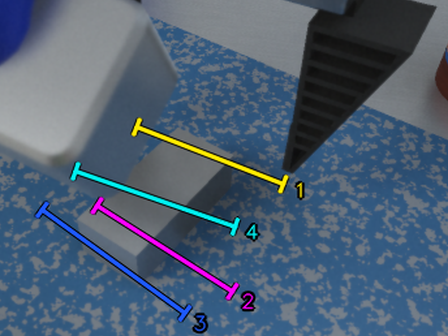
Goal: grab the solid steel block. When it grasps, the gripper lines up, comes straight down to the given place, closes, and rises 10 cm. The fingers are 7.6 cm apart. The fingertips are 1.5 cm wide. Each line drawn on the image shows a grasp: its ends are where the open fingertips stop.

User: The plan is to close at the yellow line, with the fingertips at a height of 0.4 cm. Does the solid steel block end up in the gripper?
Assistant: No.
